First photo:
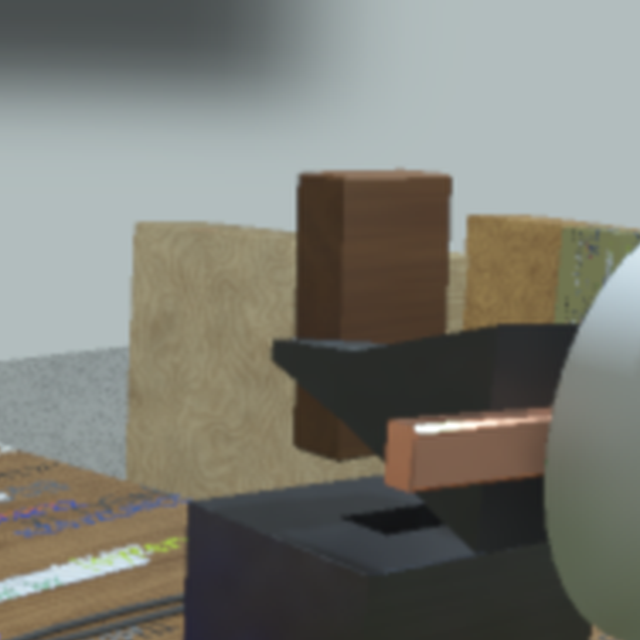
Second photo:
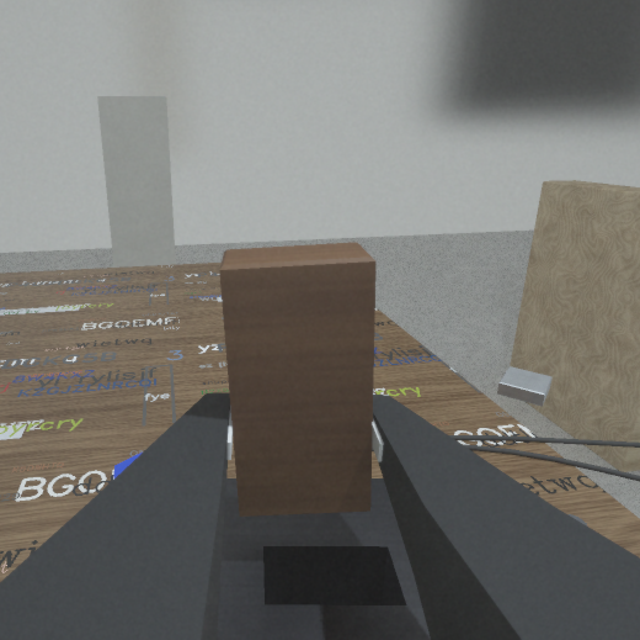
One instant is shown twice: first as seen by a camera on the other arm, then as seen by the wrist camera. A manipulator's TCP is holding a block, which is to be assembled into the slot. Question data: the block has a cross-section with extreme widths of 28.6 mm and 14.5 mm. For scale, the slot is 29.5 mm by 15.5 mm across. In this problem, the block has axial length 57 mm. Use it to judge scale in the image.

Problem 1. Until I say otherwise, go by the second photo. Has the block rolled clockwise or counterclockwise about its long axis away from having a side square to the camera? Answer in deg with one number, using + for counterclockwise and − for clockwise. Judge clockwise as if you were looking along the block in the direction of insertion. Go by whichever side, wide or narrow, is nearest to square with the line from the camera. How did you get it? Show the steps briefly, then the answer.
Across its tip, its midline runs from (243, 496) to (360, 491)
Square to the camera, that would run from (243, 493) to (361, 494)
So it's rolled about 4° counterclockwise
Final answer: 4

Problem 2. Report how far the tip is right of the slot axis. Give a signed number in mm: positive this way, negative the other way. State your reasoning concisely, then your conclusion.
Tip at (301, 493), slot at (330, 573)
Gap along the axis ≈ 13.7 mm
Pushed straight in, it lands at (300, 540)
Its miss has a component of 31.5 px left
Scale that way ≈ 4.38 px/mm
Offset = 31.5 / 4.38 = 7.2 mm
Final answer: -7.2

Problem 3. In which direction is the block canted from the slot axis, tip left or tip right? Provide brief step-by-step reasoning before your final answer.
Tip at (301, 493)
50 mm back along its center line: (295, 287)
If it were straight, that would be at (308, 287)
The difference has a component of 13.5 px left
At about 5.02 px/mm, that's 13.5 / 5.02 = 2.7 mm
Its rear end leans asin(2.7 / 50) = 3° that way, so its tip points right
Final answer: Right

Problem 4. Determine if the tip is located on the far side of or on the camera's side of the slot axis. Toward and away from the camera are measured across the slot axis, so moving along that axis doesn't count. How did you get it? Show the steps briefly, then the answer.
The second photo: tip at (301, 493), slot at (330, 573)
The first photo: tip at (368, 446), slot at (414, 517)
Let g be the gap along the axis, d the offset away from the second photo's camera, and s the offset to the right in the second photo
s ≈ -7.2 mm
In the second photo it looks 15.4 mm out along the axis: 0.68 g + 0.73 d + 0.03 s = 15.4
In the first photo it looks 14.0 mm out along the axis: 0.97 g + 0.21 d + 0.15 s = 14.0
Solving: g = 13.7 mm, d = 8.7 mm
Final answer: Far side
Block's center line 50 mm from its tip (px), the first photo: (375, 207)
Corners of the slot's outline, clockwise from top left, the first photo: (336, 517), (440, 501), (490, 518), (386, 535)
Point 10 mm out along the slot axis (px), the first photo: (418, 471)
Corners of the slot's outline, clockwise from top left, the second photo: (263, 546), (387, 546), (406, 605), (264, 604)
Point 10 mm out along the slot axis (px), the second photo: (332, 538)
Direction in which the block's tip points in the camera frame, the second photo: [0.06, 0.95, 0.32]
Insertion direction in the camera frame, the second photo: [0.01, 0.95, 0.32]
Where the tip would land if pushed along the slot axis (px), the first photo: (363, 509)
